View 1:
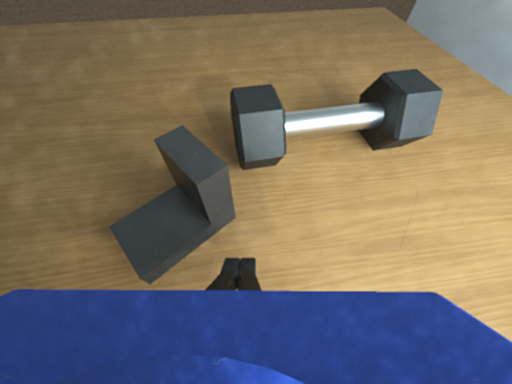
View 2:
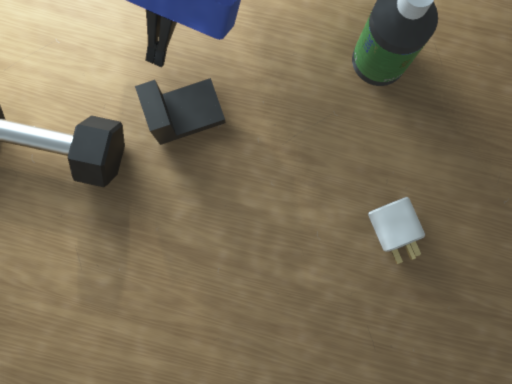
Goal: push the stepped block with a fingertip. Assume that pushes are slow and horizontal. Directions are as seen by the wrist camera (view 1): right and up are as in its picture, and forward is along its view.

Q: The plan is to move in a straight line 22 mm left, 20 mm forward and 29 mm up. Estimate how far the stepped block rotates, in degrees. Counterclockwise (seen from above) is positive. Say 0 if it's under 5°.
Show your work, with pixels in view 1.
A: The push goes from (240, 263) to (213, 215).
In view 1, it goes mostly up.
The center of mass is at (185, 202). Projected to the push's height, it's at (187, 206).
The push's line passes right of the center of mass.
Pushing up, right of the center of mass, turns it counterclockwise.
Answer: 6
